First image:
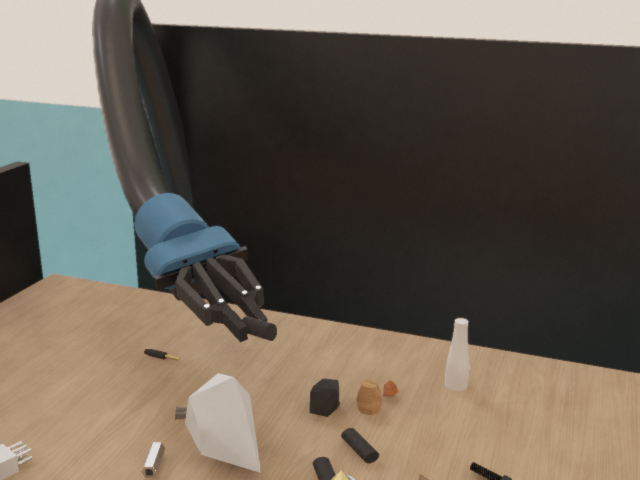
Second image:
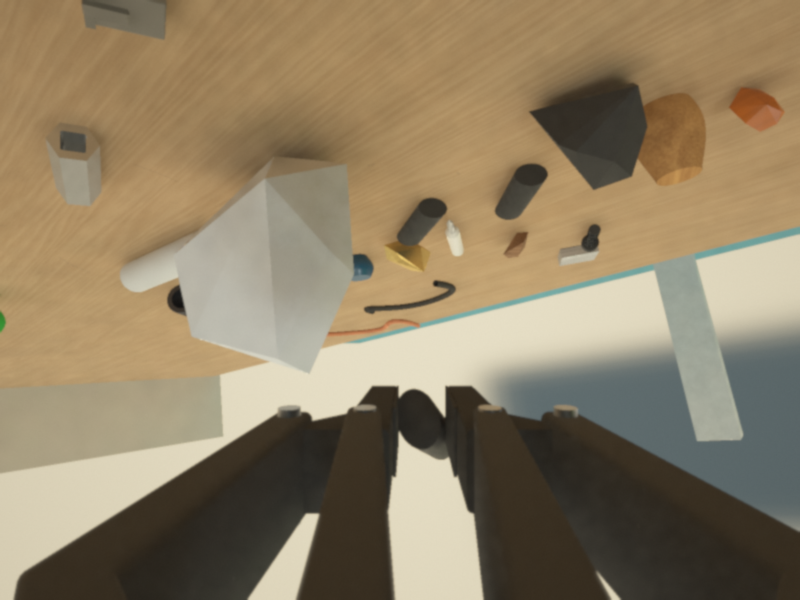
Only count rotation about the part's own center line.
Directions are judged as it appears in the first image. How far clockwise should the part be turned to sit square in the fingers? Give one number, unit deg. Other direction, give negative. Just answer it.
-18
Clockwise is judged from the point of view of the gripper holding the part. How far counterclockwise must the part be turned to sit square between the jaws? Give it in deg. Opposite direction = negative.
-18
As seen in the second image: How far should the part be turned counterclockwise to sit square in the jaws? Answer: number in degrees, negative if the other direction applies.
-18
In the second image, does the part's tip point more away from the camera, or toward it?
Away
